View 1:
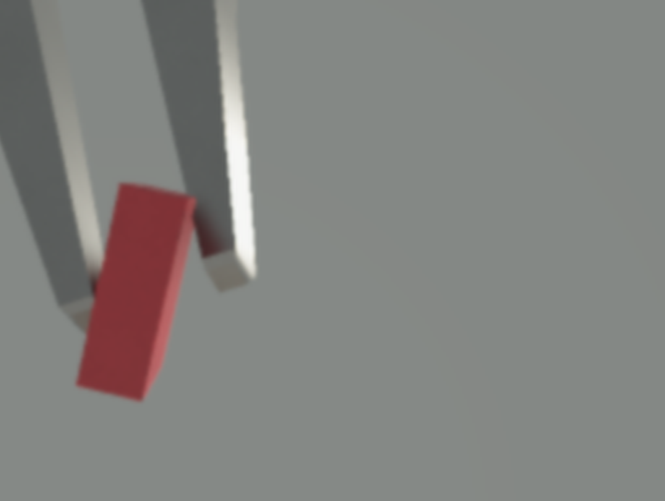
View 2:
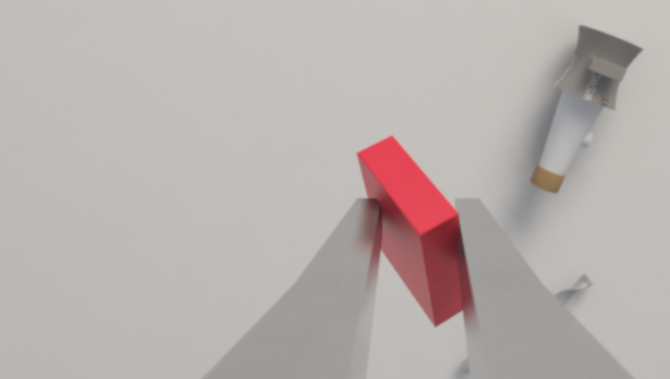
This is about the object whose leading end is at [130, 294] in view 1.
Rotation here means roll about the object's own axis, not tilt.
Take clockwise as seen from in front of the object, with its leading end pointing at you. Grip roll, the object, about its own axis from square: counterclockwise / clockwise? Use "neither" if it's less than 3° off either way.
Clockwise
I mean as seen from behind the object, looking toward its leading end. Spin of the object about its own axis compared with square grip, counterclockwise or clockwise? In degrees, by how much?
31° counterclockwise
